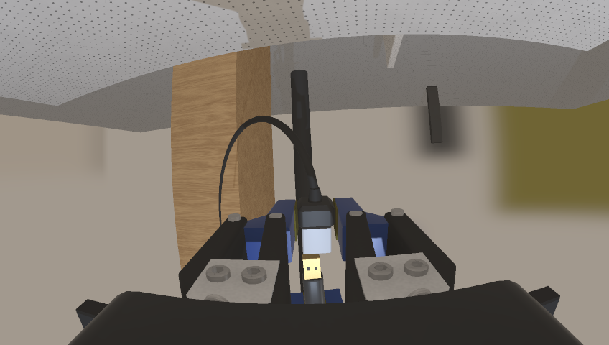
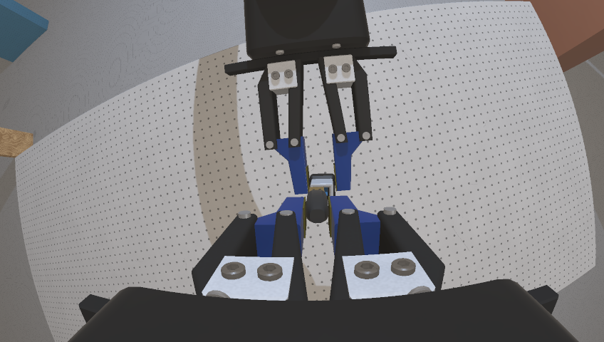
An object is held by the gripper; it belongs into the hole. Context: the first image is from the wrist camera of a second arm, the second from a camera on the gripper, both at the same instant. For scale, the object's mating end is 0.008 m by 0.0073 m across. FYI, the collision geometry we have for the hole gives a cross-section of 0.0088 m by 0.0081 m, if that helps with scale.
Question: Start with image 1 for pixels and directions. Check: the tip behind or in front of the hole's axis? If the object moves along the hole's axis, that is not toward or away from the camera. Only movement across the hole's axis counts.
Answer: In front
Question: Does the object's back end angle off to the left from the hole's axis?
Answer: No
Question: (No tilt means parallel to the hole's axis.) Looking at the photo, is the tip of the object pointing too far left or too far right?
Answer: It's pointing too far left.
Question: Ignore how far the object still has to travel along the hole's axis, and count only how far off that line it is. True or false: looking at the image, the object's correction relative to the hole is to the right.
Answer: True
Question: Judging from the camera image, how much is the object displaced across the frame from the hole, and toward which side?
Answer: 2.7 mm toward the left
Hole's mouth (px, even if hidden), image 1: (316, 247)
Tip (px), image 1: (310, 254)
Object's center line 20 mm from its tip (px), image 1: (313, 287)
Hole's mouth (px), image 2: (321, 194)
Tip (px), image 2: (316, 193)
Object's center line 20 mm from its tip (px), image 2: (317, 203)
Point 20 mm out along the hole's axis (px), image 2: (321, 204)
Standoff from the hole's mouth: 2.9 mm
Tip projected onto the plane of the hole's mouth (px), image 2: (316, 191)
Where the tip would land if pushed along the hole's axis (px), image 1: (310, 249)
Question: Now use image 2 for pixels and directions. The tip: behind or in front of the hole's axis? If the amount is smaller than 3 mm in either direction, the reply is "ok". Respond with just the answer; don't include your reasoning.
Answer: ok
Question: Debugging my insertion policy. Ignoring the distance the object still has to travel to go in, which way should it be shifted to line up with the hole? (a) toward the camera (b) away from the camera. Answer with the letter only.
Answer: b
